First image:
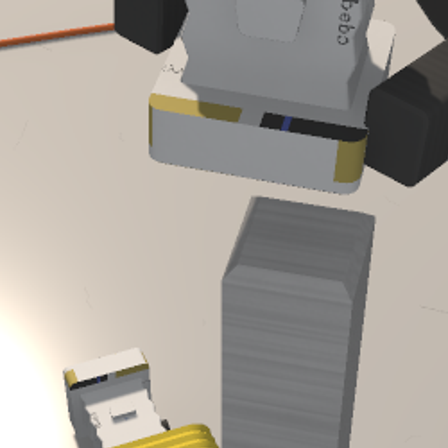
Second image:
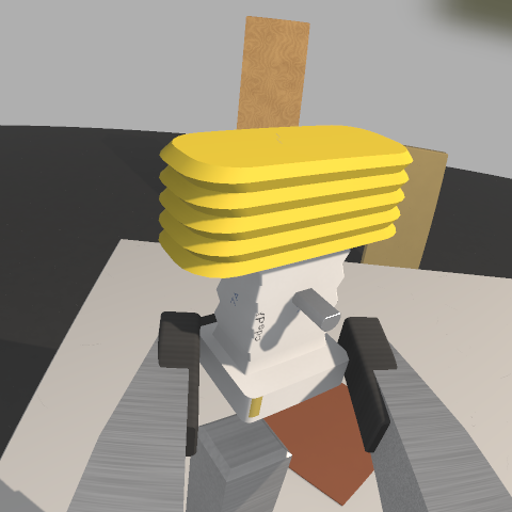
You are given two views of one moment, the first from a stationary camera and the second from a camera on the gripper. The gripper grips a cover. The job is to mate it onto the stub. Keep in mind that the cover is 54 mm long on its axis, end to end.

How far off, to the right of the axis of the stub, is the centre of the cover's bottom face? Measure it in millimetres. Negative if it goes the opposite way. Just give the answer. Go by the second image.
1.9
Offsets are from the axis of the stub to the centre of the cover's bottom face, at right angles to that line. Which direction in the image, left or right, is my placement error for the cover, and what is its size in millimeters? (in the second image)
Right, 1.9 mm
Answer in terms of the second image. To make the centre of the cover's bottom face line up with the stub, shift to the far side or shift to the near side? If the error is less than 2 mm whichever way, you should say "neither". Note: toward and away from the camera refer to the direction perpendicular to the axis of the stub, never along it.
Near side
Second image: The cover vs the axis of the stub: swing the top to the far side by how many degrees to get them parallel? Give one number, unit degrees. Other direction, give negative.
3
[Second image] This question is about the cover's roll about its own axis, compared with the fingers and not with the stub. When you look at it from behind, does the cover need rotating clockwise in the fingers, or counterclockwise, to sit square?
clockwise
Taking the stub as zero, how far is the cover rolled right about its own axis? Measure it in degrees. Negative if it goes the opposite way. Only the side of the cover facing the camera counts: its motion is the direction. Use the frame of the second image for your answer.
1
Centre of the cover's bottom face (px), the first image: (271, 117)
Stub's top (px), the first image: (300, 237)
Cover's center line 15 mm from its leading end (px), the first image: (279, 14)
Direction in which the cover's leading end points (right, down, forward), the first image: [-0.03, 0.61, 0.79]
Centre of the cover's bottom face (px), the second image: (265, 365)
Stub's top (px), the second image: (242, 437)
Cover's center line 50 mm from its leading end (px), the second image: (298, 162)
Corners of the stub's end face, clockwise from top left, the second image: (203, 426), (253, 409), (283, 448), (230, 468)
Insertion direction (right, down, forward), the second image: [-0.07, 0.89, 0.45]
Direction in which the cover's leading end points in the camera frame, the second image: [-0.05, 0.87, 0.49]
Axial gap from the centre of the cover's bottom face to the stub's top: 22.1 mm
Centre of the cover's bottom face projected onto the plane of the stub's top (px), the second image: (252, 425)
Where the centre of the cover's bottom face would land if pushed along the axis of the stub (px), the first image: (267, 244)
